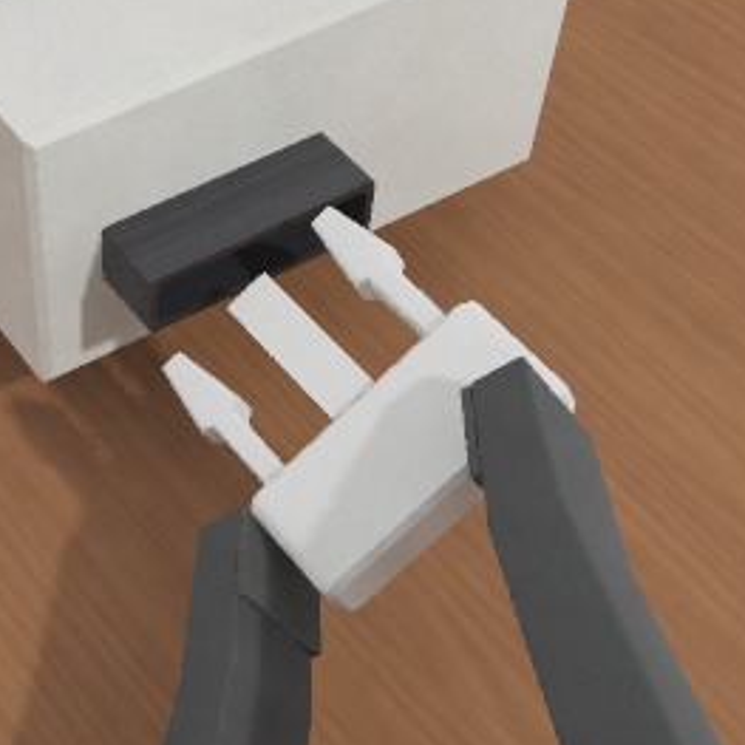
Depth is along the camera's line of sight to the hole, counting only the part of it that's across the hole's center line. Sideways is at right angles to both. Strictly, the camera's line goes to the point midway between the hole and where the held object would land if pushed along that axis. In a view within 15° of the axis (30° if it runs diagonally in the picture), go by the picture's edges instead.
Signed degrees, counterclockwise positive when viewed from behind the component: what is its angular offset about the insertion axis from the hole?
+31

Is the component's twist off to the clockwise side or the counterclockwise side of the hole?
counterclockwise

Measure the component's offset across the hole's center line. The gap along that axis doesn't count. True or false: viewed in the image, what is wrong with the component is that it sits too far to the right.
False

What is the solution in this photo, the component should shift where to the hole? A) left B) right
B

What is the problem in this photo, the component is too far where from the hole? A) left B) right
A

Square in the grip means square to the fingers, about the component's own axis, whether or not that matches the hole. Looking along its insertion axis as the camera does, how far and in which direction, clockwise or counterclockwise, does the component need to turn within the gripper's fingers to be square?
It needs to turn 14° counterclockwise in the fingers.

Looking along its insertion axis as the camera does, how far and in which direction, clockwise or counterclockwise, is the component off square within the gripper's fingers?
It's 14° clockwise off square in the fingers.
